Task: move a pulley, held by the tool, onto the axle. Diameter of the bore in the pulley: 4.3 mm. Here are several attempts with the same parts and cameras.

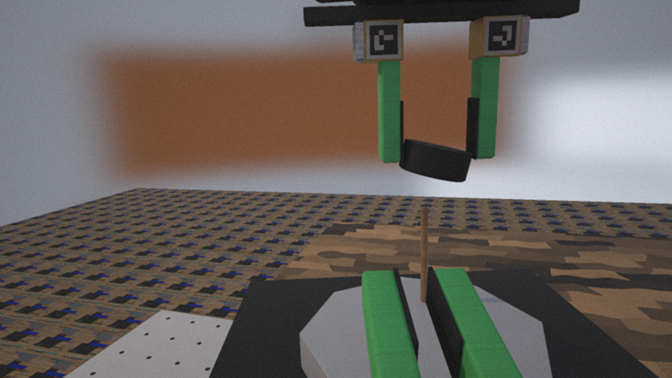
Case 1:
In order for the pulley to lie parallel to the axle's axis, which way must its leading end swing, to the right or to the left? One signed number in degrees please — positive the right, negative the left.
13.4

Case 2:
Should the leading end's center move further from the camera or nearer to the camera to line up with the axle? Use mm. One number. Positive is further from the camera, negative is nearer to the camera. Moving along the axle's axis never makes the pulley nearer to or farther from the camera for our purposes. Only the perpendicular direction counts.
2

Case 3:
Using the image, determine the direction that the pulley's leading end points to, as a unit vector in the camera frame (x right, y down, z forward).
[-0.20, 0.96, 0.20]

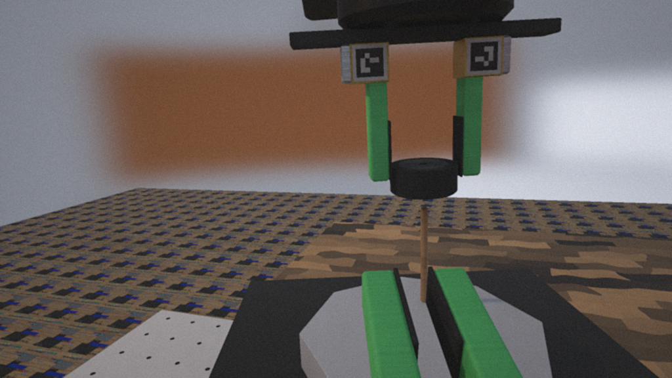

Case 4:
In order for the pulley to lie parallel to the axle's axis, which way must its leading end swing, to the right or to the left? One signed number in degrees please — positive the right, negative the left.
-0.7

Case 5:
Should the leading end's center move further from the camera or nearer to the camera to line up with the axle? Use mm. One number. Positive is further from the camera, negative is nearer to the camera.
1

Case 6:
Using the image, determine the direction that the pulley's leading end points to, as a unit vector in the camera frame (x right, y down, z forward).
[0.06, 0.97, 0.25]

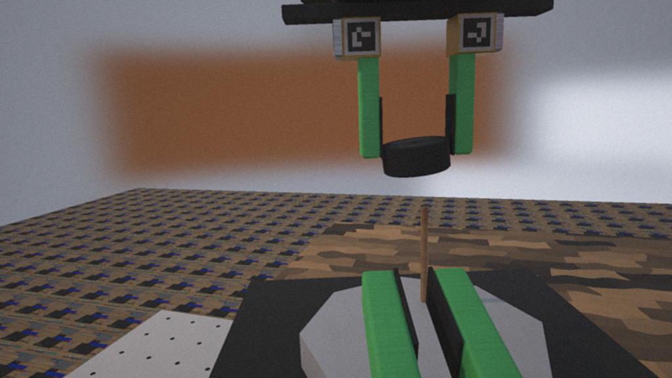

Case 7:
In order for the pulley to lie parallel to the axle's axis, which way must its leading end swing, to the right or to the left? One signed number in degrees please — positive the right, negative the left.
-6.1

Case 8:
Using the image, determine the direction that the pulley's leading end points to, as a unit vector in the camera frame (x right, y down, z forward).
[0.15, 0.96, 0.24]

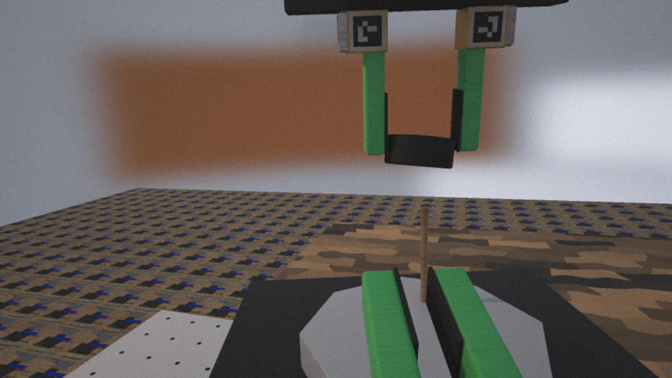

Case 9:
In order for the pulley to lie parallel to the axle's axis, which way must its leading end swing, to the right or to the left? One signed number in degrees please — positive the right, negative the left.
5.3

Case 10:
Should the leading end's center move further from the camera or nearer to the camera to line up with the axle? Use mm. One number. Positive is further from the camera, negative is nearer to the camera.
4

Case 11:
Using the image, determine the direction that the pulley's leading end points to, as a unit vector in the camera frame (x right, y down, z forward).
[-0.09, 0.99, 0.06]

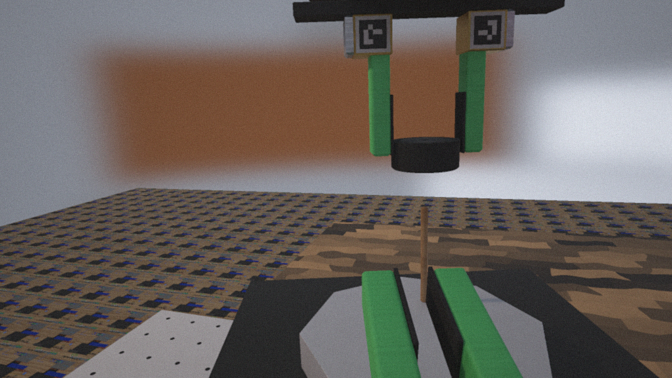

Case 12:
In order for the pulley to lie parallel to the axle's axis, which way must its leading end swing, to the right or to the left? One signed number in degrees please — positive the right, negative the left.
0.0

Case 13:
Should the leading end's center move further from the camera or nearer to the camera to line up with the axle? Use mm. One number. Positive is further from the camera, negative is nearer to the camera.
0

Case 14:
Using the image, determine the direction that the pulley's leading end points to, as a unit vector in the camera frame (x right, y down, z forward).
[0.04, 0.98, 0.21]

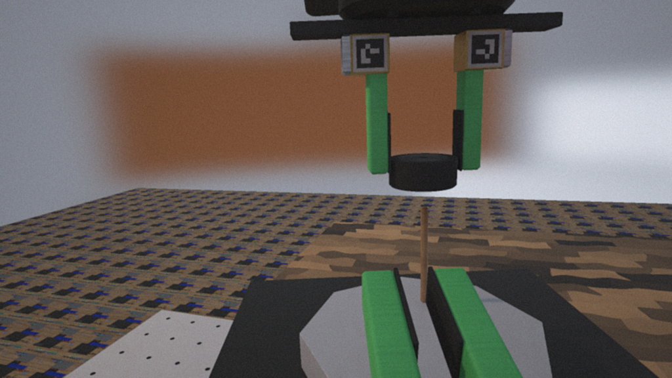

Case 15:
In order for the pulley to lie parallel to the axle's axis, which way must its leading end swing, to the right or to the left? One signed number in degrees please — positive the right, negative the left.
0.0

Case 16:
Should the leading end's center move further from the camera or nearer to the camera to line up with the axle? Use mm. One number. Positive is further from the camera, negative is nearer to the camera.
2

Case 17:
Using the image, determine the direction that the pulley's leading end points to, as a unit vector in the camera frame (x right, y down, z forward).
[0.04, 0.98, 0.21]

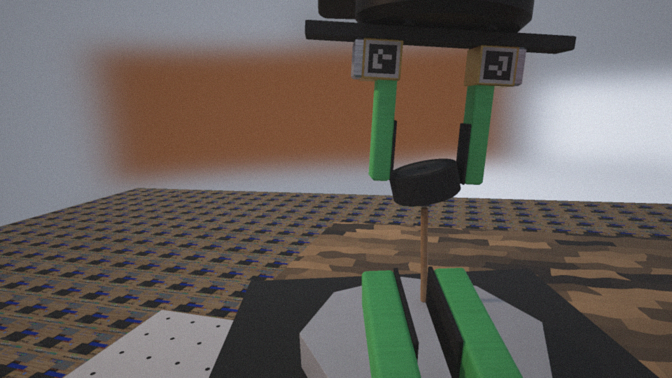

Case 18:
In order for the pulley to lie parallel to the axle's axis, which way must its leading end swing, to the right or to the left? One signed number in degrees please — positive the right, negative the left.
-11.0

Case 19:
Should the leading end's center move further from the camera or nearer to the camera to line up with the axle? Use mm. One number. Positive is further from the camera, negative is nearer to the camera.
4

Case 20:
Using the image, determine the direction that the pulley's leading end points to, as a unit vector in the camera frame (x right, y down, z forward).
[0.24, 0.94, 0.23]

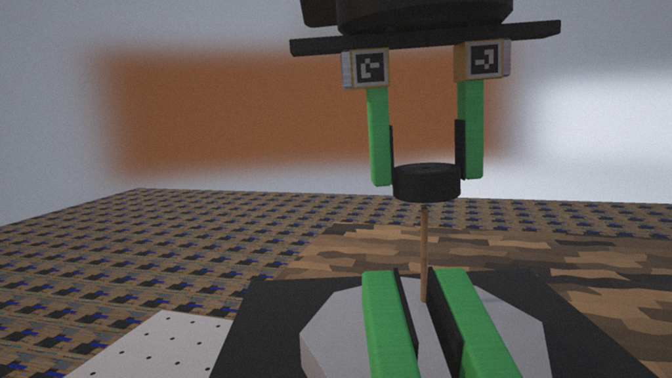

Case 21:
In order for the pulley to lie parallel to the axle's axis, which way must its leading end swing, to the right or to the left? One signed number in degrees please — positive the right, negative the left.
-1.9

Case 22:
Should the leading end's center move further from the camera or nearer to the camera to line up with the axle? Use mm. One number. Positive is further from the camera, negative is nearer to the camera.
2

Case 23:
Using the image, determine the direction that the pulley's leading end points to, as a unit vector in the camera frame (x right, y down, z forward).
[0.07, 0.97, 0.21]
